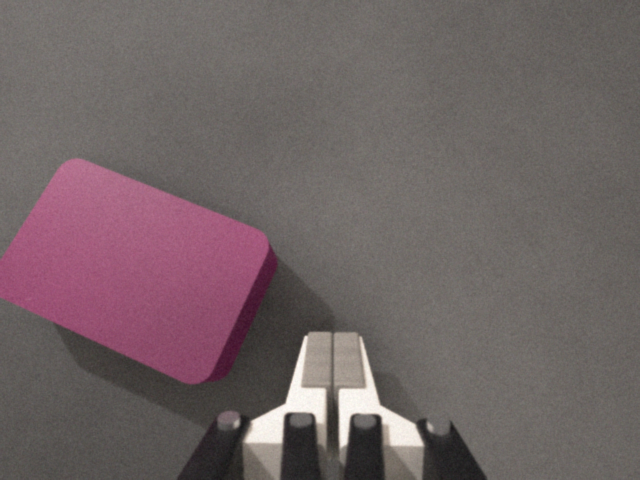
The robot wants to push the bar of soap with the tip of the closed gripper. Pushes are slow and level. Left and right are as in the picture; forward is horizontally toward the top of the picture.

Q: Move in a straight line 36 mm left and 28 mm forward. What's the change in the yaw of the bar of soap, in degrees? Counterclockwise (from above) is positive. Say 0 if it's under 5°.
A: 14

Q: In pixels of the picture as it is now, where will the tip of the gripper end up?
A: (228, 278)

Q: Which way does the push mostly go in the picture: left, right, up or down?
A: left

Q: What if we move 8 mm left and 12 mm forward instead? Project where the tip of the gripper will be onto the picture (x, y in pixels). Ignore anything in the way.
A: (309, 325)

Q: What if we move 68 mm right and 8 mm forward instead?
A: (544, 338)
